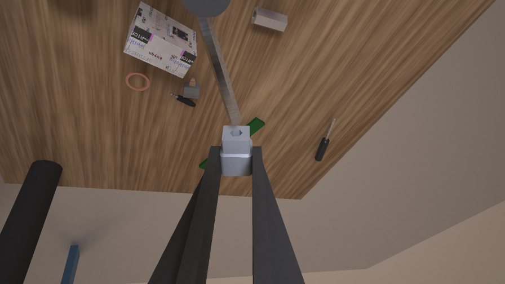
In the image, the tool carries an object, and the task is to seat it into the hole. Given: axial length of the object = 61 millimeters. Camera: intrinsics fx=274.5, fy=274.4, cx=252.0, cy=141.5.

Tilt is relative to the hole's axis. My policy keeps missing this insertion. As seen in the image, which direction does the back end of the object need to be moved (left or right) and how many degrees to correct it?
Right, 13 degrees
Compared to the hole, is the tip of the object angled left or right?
Right.
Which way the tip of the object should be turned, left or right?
It should be turned to the left.
